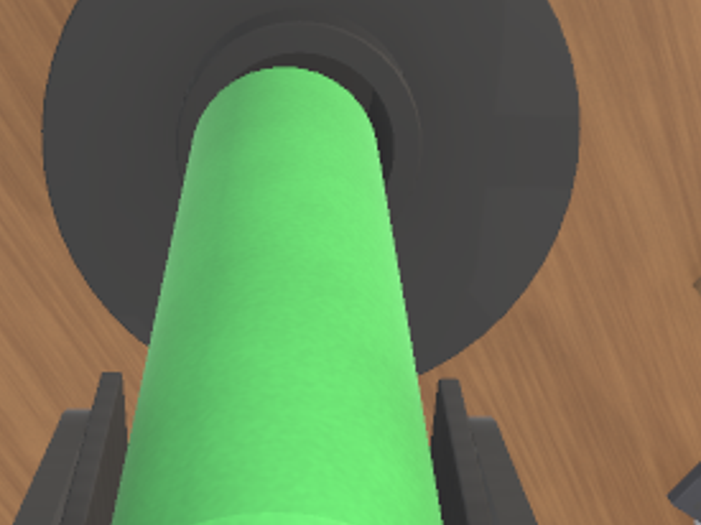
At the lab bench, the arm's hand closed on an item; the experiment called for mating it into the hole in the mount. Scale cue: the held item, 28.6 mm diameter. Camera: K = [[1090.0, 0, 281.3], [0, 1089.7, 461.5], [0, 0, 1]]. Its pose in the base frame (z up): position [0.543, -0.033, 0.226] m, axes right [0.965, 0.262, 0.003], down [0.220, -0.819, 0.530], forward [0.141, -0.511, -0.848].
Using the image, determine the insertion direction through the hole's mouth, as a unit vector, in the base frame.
[0.00, 0.00, -1.00]

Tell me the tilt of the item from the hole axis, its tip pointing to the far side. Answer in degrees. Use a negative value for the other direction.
-4.2

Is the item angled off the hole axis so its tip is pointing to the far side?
no

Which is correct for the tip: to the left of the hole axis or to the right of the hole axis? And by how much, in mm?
2.2 mm left

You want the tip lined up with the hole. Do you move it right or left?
right

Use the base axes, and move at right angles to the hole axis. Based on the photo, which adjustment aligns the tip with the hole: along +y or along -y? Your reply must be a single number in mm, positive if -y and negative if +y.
-1.1

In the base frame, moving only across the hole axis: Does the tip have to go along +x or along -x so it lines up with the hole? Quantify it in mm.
2.0 mm +x

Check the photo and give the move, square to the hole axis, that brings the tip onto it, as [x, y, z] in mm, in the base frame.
[2.0, 1.1, 0.0]

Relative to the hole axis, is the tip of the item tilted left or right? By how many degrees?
0.8° right

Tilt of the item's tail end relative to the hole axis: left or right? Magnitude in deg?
0.8° left

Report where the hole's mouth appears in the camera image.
(298, 152)

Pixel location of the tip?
(284, 157)

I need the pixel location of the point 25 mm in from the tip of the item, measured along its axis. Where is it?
(283, 225)

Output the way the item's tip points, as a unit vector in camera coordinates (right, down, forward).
[0.01, -0.59, 0.81]

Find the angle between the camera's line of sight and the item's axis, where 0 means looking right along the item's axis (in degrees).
20.6

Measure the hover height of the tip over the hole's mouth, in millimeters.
1.0

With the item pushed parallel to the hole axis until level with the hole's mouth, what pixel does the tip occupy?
(284, 155)
